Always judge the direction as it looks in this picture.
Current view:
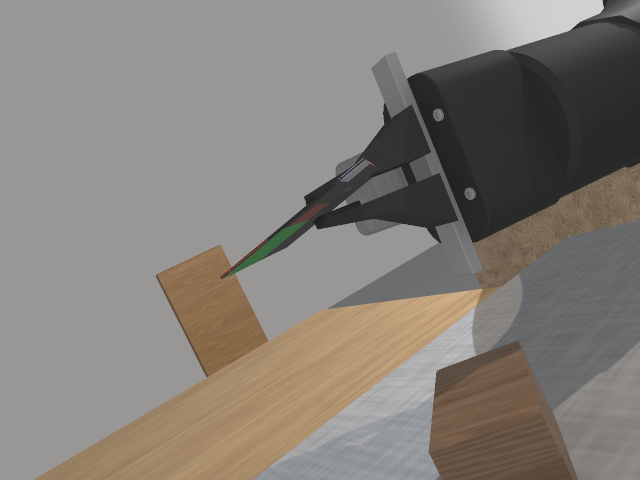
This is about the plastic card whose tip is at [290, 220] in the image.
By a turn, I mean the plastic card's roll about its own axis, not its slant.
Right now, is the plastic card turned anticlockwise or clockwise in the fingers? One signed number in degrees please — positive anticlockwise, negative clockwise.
16.7
